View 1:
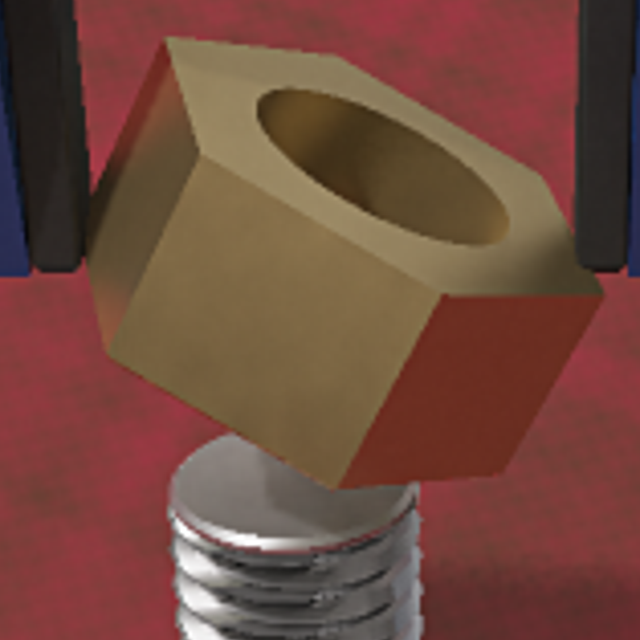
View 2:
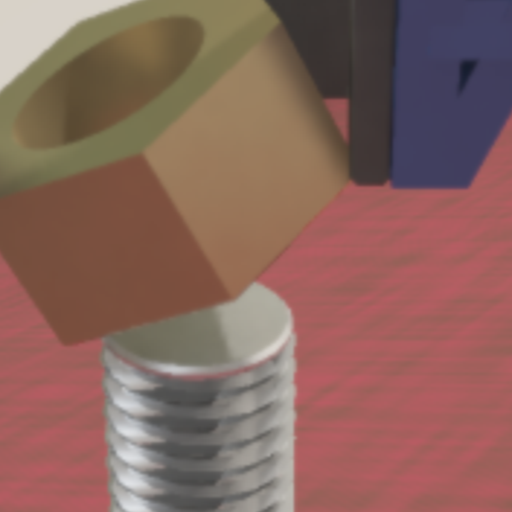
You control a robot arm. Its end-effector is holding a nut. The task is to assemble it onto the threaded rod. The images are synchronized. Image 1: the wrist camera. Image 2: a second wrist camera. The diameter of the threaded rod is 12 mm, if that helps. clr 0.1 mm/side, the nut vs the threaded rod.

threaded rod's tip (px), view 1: (292, 478)
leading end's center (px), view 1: (287, 356)
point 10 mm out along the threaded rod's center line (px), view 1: (283, 282)
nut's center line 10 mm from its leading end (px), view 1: (383, 169)
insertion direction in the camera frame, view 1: [0.00, 0.85, 0.52]
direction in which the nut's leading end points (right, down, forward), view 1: [-0.45, 0.77, 0.45]
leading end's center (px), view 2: (194, 224)
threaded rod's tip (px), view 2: (196, 317)
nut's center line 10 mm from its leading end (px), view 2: (109, 84)
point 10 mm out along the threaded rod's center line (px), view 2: (193, 167)
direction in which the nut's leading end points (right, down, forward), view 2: [0.45, 0.73, 0.52]
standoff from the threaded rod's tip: 0.6 cm
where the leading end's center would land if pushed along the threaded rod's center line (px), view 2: (196, 317)
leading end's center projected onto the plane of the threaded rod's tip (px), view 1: (292, 478)
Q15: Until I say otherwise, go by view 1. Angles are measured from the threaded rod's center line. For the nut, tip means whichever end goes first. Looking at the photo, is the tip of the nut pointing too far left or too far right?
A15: It's pointing too far left.
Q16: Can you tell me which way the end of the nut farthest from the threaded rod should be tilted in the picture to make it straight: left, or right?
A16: Left
